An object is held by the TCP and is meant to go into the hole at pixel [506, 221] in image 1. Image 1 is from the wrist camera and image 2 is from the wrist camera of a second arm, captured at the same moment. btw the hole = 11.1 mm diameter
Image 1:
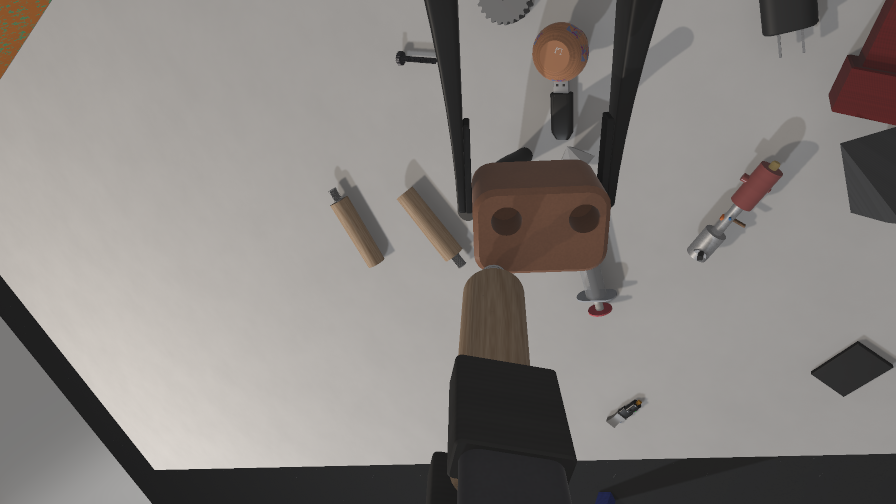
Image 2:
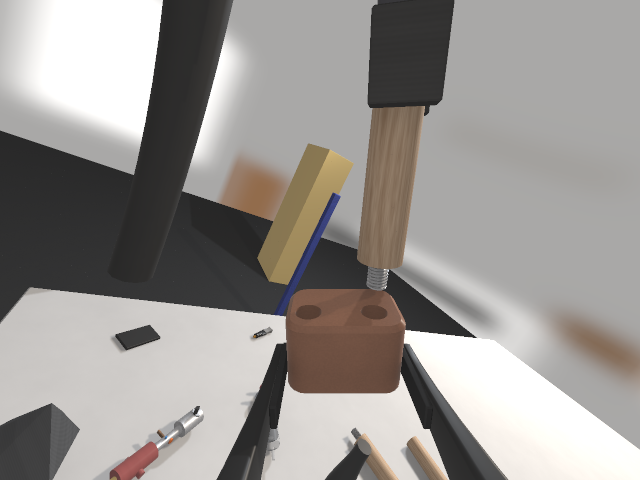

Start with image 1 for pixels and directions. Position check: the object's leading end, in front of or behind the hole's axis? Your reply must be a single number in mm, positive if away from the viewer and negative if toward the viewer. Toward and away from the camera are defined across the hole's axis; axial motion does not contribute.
20.6

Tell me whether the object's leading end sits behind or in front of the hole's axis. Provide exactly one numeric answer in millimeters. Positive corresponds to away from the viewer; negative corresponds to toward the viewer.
20.6

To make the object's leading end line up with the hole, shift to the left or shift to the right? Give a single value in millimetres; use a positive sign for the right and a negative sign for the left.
7.1

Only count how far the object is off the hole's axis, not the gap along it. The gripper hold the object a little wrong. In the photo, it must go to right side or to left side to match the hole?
Right side

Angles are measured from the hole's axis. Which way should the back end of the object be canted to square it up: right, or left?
It should be canted right.

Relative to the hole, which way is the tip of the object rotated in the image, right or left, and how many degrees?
Right, 2.4 degrees
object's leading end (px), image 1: (493, 275)
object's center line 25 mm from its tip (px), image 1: (493, 312)
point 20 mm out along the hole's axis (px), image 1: (510, 247)
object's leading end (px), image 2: (376, 286)
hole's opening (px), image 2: (374, 311)
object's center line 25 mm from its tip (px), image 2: (382, 237)
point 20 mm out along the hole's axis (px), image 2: (377, 267)
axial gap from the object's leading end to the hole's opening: 1.2 mm
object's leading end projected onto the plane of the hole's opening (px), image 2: (376, 288)
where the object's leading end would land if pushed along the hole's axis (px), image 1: (493, 274)
